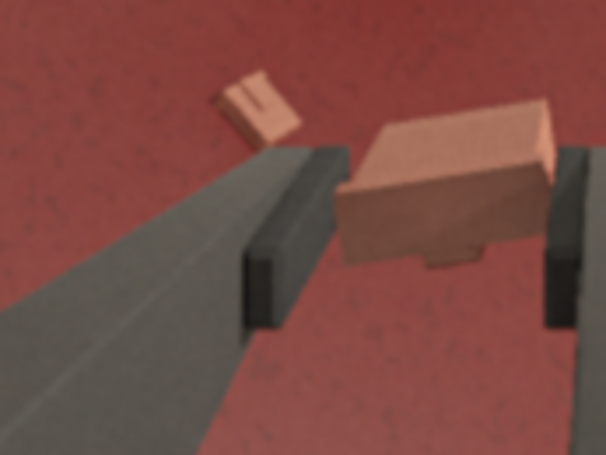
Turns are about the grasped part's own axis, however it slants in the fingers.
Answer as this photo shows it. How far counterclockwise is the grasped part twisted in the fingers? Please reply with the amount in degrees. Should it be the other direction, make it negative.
9

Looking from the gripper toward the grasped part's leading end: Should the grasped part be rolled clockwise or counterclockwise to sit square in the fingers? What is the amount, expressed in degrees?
Clockwise, 9°

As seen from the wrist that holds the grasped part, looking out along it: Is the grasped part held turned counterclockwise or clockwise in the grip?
Counterclockwise
